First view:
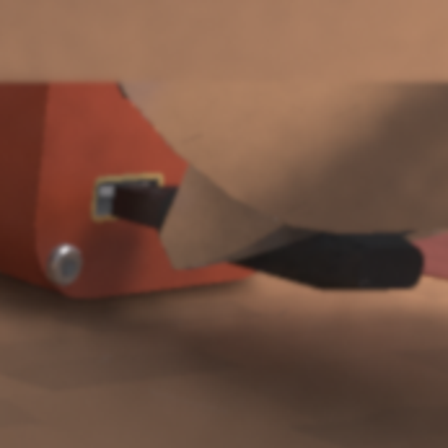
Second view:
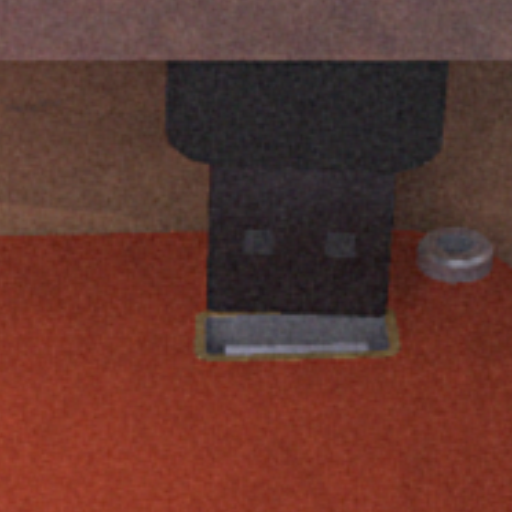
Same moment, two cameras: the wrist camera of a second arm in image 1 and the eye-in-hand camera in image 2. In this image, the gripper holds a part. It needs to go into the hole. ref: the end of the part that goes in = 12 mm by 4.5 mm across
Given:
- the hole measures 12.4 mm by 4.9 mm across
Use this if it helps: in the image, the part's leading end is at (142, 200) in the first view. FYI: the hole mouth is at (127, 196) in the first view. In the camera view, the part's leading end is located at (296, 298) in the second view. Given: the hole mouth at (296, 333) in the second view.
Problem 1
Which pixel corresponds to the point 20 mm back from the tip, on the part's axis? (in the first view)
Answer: (243, 228)
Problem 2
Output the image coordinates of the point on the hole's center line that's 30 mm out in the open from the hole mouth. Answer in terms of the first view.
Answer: (287, 244)
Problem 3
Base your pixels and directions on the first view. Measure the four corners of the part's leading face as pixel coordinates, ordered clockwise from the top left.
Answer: (112, 184), (174, 184), (170, 215), (108, 216)
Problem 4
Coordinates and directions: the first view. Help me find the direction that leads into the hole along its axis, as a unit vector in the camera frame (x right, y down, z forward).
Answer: [-0.66, -0.16, 0.74]
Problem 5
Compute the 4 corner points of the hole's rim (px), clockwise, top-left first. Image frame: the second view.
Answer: (205, 316), (384, 312), (390, 351), (205, 355)
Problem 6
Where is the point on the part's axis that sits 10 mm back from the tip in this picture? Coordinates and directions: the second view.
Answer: (302, 169)
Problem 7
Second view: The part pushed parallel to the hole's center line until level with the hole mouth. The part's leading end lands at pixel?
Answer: (296, 334)
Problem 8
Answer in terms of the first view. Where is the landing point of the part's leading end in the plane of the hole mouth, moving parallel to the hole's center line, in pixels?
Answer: (127, 195)
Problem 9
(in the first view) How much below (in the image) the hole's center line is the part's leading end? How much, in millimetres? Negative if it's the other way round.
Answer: -0.1
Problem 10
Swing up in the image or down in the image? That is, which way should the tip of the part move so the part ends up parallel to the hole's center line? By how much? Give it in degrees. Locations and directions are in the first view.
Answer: 1 degree up
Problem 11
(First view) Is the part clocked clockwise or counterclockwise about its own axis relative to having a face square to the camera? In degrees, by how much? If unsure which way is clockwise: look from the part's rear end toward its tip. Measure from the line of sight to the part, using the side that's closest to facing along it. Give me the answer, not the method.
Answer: 12 degrees counterclockwise
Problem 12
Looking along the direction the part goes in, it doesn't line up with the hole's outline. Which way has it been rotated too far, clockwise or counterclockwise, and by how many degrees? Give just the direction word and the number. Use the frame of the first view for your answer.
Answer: clockwise 3
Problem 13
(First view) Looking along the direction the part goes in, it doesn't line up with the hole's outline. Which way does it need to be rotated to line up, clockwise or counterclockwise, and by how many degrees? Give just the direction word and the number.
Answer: counterclockwise 3
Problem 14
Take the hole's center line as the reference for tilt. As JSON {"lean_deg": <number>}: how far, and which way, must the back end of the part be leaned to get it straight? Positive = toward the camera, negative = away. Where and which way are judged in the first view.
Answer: {"lean_deg": -3}
